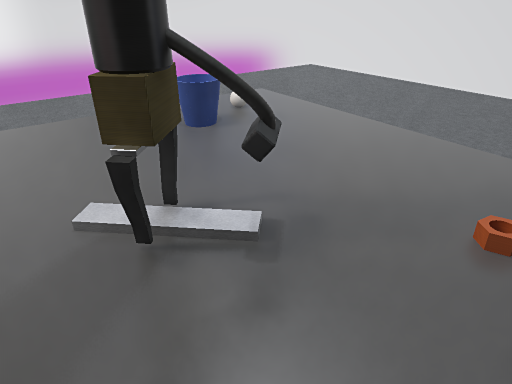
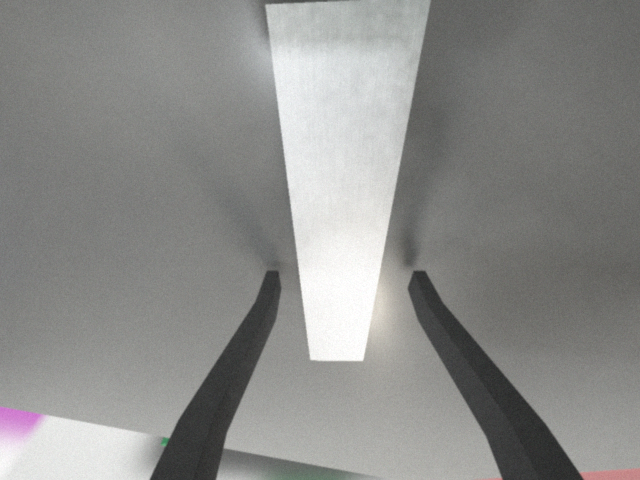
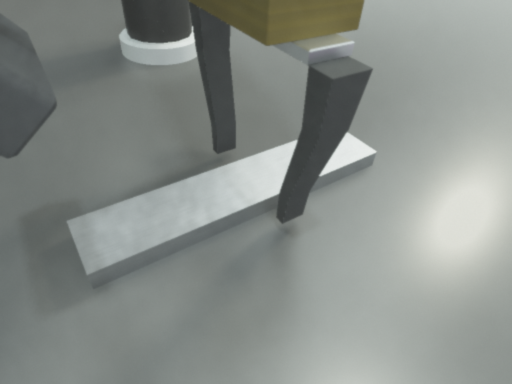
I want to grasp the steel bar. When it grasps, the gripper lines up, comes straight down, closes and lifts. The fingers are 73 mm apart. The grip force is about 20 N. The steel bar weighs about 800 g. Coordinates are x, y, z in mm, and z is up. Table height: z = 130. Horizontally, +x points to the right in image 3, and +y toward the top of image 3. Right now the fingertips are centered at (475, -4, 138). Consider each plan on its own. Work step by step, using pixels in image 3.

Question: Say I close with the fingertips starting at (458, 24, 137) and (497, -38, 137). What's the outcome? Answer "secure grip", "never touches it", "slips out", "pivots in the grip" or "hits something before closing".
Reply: Open fingertips: (229, 153) and (289, 216)
Their height above the table: 7 mm
Way in: clear.
The fingers overlap it by 5 mm from their tips.
Width at the pads: 41 mm
Once gripped, the pads press on it head-on.
Weight: about 800 g
Center of mass: (243, 188), 10 mm horizontally from the middle of where it's gripped
The pads can hold that.
Answer: secure grip

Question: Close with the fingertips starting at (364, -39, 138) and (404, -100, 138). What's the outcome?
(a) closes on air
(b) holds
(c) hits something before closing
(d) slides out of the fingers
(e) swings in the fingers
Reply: Open fingertips: (61, 209) and (95, 306)
Their height above the table: 8 mm
Way in: clear.
The fingers overlap it by 5 mm from their tips.
Width at the pads: 41 mm
Once gripped, the pads press on it head-on.
Weight: about 800 g
Center of mass: (243, 188), 99 mm horizontally from the middle of where it's gripped
That's more twist than the pads can resist.
Answer: e

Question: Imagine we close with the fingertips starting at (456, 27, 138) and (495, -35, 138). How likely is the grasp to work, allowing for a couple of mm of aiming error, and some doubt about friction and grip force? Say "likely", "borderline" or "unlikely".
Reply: Open fingertips: (226, 151) and (286, 212)
Their height above the table: 8 mm
Way in: clear.
The fingers overlap it by 5 mm from their tips.
Width at the pads: 41 mm
Once gripped, the pads press on it head-on.
Weight: about 800 g
Center of mass: (243, 188), 10 mm horizontally from the middle of where it's gripped
The pads can hold that.
Answer: likely

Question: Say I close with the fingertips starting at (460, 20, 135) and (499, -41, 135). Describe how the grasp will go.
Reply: Open fingertips: (232, 159) and (293, 223)
Their height above the table: 5 mm
Way in: clear.
The fingers overlap it by 7 mm from their tips.
Width at the pads: 41 mm
Once gripped, the pads press on it head-on.
Weight: about 800 g
Center of mass: (243, 188), 10 mm horizontally from the middle of where it's gripped
The pads can hold that.
Answer: It's held firmly, and lifts cleanly.

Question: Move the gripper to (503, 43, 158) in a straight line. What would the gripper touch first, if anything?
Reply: Path of the gripper's tip: (253, 179) to (292, 117)
Height above the table: 8 mm to 28 mm
Nothing is in the way.
Answer: Nothing
